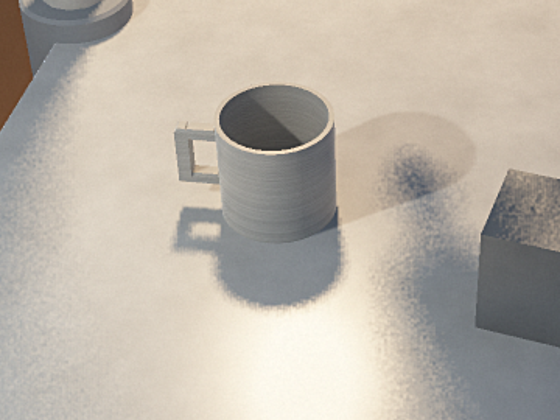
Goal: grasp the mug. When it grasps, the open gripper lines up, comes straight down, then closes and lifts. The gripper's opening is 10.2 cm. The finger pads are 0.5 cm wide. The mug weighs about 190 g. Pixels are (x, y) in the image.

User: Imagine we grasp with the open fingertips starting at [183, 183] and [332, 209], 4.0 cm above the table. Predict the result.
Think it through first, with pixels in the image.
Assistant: Way in: clear.
The fingers overlap it by 3.6 cm from their tips.
They only catch its edge, so the first finger pushes it aside.
Answer: A finger catches its edge, and pushes it aside.
